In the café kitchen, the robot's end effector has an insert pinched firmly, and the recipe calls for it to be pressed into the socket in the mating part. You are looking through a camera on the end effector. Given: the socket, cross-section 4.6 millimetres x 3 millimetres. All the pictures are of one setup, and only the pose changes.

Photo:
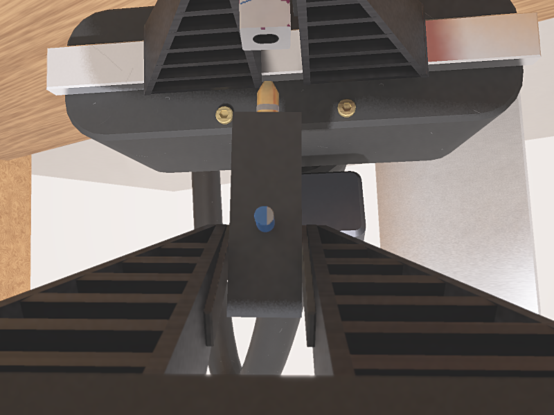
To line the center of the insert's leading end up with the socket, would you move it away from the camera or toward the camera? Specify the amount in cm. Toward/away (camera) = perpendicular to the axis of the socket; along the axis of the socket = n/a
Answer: Toward, 0.6 cm

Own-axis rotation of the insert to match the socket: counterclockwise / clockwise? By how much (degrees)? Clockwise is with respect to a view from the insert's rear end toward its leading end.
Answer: 0°

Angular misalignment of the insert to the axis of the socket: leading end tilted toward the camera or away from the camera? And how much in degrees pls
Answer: Toward, 1°

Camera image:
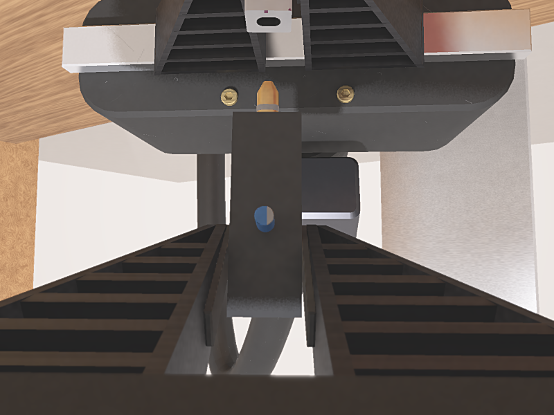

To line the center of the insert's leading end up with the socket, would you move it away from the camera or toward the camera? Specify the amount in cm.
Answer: 0.0 cm

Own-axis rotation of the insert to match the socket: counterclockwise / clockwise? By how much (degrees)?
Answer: 0°

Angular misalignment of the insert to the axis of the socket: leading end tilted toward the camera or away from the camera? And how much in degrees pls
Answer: 0°

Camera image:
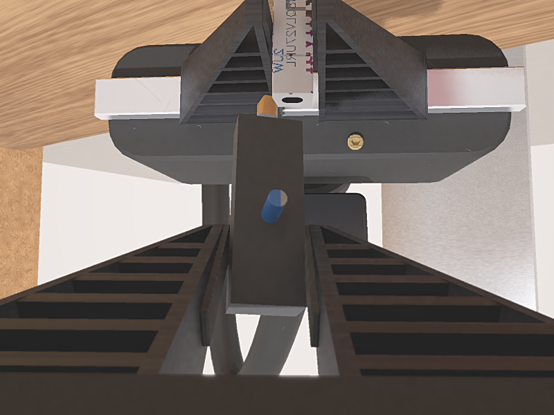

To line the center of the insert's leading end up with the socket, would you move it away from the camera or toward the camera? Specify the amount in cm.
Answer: Away, 0.8 cm

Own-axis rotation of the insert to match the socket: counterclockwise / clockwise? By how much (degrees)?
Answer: Counterclockwise, 12°

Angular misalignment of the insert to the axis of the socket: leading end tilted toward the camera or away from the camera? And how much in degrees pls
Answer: Away, 13°

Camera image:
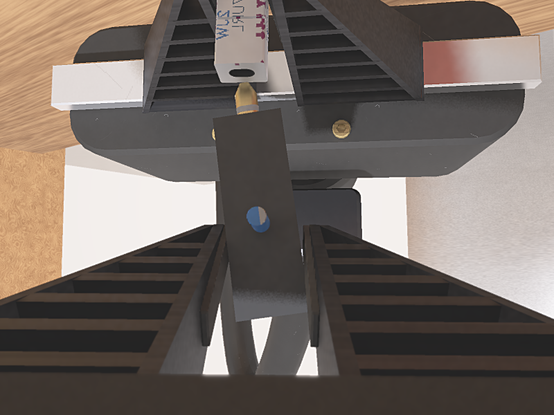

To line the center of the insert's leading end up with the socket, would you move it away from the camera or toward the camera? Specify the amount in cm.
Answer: Toward, 0.4 cm

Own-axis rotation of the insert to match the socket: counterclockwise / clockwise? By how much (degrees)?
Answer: 0°

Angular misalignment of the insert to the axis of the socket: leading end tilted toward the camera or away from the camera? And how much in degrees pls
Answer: Away, 1°
